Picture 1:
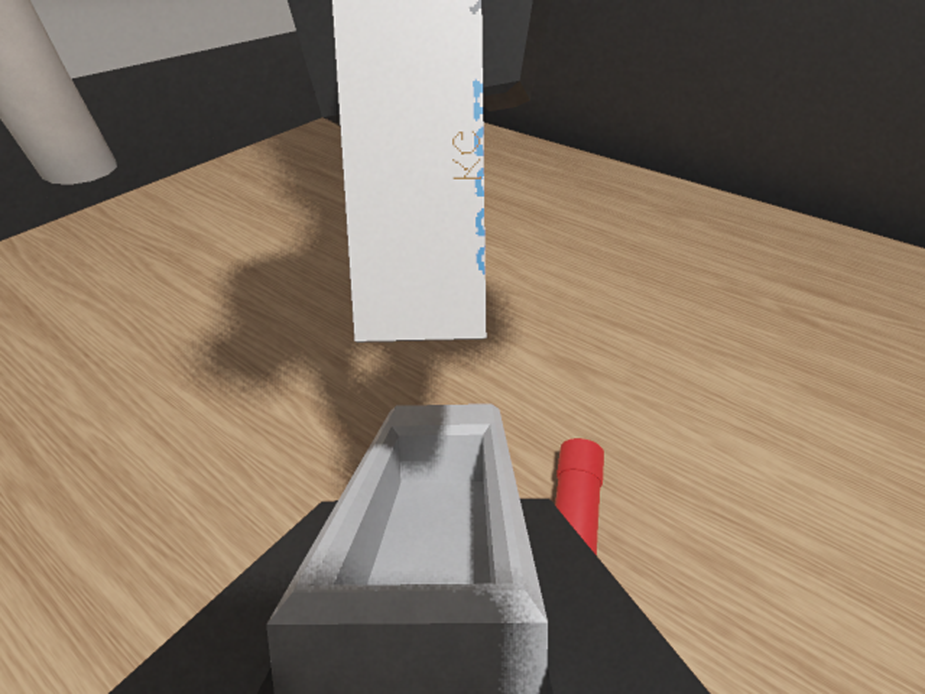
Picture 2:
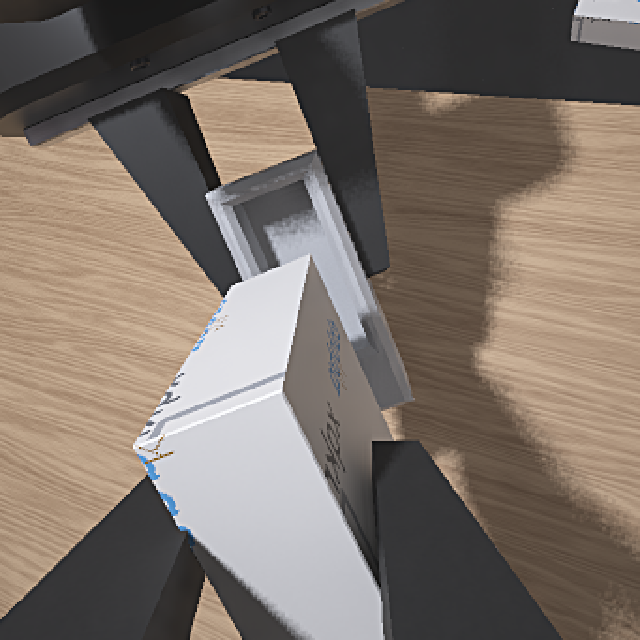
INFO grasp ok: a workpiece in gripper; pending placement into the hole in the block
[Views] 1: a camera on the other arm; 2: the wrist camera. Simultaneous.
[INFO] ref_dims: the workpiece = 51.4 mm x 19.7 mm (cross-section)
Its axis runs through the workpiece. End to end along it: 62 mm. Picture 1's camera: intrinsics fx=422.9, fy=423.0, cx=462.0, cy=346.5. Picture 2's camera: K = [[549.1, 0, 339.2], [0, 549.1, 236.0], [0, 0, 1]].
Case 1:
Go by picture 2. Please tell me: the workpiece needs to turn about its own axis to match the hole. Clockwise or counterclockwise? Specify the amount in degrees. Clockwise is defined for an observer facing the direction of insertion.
2° clockwise

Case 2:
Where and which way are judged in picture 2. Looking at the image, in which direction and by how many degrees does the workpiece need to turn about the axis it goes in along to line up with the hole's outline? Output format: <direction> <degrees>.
clockwise 2

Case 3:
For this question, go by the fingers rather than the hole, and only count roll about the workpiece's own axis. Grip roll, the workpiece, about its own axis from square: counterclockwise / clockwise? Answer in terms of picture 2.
Counterclockwise

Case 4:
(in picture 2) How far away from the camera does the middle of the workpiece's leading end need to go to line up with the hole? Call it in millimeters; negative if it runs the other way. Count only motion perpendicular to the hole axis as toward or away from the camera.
-11.1

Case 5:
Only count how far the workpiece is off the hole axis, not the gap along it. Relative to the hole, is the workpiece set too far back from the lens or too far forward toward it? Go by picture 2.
Too far back from the lens, 11.1 mm.

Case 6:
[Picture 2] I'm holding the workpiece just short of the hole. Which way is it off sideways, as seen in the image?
Right.

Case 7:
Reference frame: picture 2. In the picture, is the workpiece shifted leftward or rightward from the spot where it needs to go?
It's shifted rightward.
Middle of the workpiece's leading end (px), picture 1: [430, 322]
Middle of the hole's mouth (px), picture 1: [431, 477]
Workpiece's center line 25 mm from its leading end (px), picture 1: [426, 198]
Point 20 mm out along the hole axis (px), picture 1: [427, 375]
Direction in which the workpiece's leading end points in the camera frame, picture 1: [0.02, 0.99, 0.17]
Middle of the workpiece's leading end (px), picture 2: [315, 364]
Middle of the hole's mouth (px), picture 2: [302, 280]
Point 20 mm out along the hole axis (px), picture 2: [296, 305]
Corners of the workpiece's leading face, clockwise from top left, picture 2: [232, 285], [310, 253], [393, 439], [320, 466]
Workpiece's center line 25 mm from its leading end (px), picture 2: [309, 423]
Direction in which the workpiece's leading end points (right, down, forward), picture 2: [0.00, -0.23, 0.97]
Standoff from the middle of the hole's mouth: 28.3 mm
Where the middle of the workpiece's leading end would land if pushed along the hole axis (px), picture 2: [320, 320]
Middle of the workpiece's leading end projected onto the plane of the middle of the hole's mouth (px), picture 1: [435, 449]

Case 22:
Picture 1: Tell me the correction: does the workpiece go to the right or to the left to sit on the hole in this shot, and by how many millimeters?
To the left, 1.0 millimeters

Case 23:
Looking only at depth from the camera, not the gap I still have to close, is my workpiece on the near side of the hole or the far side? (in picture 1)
It's on the far side.
